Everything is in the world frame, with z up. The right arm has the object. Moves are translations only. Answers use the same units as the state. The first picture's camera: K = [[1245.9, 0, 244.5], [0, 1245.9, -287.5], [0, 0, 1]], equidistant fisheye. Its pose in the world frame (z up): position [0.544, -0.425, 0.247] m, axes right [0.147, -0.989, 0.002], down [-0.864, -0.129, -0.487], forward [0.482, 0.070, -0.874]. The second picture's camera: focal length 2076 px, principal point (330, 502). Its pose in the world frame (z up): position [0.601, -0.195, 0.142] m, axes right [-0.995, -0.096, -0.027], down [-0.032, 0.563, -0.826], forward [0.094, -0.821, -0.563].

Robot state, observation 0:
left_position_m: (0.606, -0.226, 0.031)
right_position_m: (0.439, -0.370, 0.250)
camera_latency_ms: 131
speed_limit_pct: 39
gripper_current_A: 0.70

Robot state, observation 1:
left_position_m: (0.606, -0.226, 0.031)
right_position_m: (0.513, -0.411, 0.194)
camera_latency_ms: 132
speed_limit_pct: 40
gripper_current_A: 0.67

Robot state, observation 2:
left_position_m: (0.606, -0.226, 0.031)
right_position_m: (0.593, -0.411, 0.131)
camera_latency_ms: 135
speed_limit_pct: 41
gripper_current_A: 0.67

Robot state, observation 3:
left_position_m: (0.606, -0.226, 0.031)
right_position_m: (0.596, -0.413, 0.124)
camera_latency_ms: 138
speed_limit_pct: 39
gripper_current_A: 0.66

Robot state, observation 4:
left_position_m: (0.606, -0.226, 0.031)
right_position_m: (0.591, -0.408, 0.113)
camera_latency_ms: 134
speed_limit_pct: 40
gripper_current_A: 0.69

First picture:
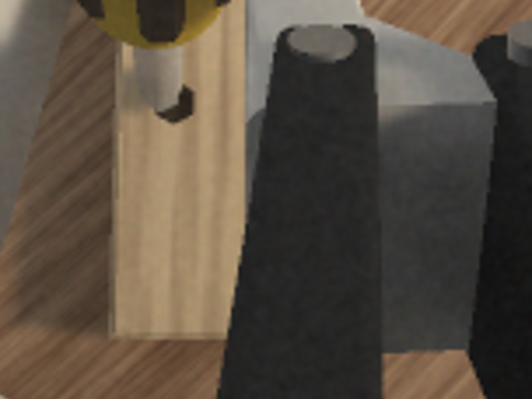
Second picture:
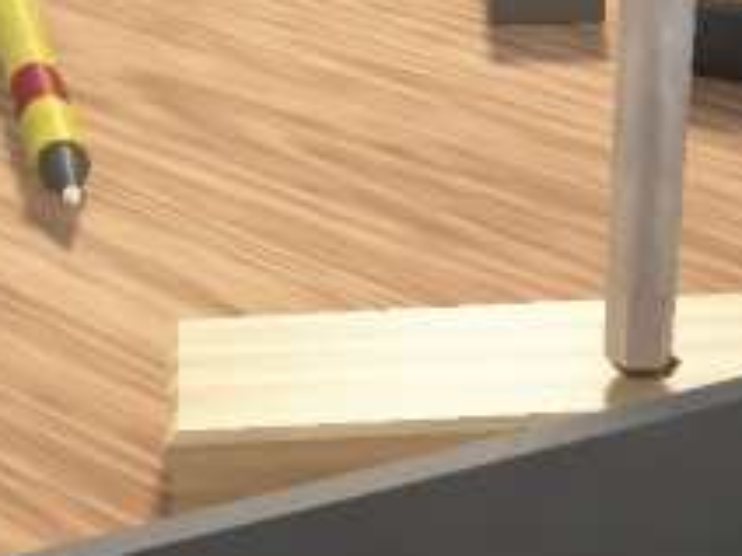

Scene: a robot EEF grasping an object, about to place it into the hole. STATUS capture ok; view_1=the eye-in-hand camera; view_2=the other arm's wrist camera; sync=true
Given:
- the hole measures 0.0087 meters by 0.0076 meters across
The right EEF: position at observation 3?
(0.596, -0.413, 0.124)
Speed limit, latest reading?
40%
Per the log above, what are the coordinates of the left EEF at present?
(0.606, -0.226, 0.031)
